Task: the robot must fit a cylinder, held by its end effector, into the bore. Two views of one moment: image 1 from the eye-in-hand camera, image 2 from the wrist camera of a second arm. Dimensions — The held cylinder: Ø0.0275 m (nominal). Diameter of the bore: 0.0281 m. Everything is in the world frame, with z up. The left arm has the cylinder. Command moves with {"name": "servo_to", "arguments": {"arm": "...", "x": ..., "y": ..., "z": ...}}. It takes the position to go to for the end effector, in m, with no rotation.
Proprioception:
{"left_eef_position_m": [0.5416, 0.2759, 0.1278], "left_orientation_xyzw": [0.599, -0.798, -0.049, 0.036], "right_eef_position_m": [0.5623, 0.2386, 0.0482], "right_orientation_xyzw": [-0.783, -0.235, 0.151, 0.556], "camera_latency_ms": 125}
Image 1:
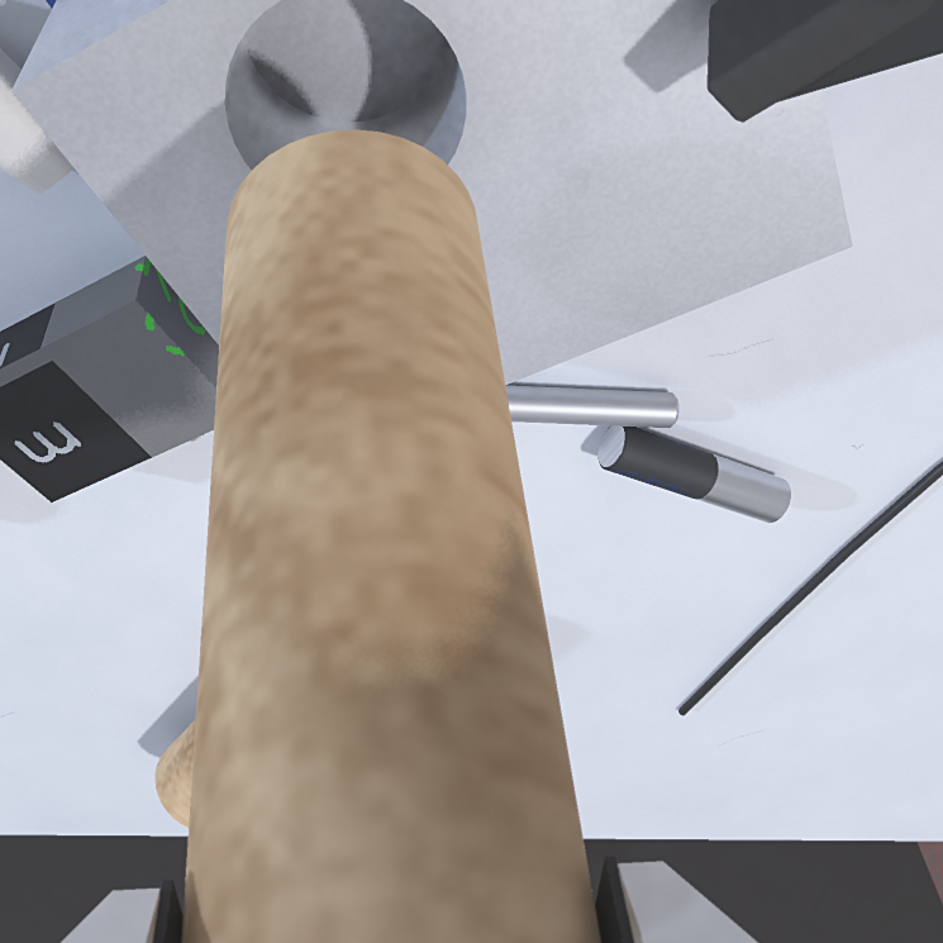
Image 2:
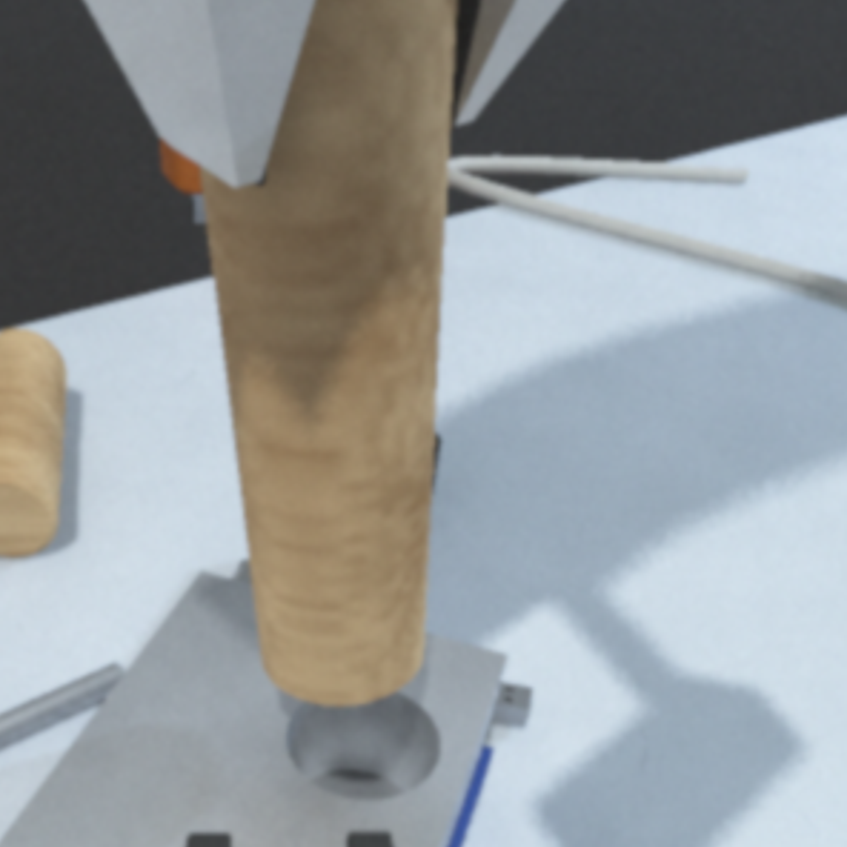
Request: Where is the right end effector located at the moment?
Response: [0.5623, 0.2386, 0.0482]
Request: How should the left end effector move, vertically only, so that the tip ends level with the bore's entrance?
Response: {"name": "servo_to", "arguments": {"arm": "left", "x": 0.5416, "y": 0.2759, "z": 0.1129}}
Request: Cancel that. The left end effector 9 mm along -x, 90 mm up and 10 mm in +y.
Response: {"name": "servo_to", "arguments": {"arm": "left", "x": 0.5326, "y": 0.2859, "z": 0.2178}}
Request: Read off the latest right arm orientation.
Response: [-0.783, -0.235, 0.151, 0.556]
